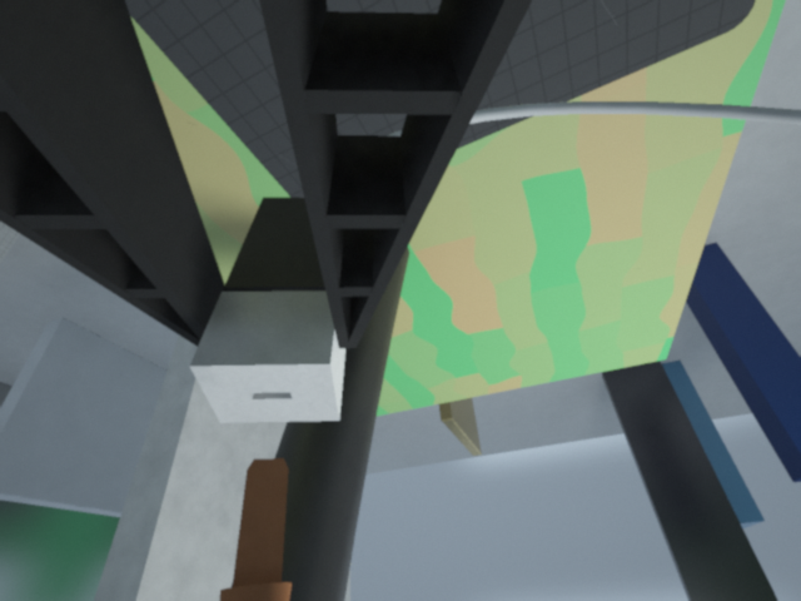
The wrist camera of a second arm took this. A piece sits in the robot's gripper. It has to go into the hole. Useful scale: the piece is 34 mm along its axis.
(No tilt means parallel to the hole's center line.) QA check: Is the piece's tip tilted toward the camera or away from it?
The tip is tilted 6° toward the camera.
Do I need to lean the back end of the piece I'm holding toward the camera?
Yes.
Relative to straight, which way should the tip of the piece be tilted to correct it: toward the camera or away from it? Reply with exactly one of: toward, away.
away
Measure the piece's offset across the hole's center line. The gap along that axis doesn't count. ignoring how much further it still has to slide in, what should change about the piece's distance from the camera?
make it closer
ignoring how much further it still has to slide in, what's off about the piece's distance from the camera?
it's too far
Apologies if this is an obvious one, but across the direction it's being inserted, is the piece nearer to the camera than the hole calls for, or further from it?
further
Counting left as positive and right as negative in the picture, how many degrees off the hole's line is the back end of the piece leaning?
-7°
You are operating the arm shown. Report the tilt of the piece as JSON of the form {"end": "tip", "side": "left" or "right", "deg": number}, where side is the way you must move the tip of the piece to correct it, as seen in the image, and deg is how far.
{"end": "tip", "side": "right", "deg": 7}
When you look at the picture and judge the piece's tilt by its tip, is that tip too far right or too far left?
The tip is too far left.
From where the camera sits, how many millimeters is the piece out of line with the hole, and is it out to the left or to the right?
1.5 mm, to the right
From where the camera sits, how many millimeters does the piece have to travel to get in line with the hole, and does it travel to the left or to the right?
1.5 mm, to the left
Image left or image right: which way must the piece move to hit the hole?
Image left
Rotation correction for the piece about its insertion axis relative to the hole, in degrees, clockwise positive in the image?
-15
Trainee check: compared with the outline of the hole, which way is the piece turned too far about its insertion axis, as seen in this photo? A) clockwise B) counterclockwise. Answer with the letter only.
A
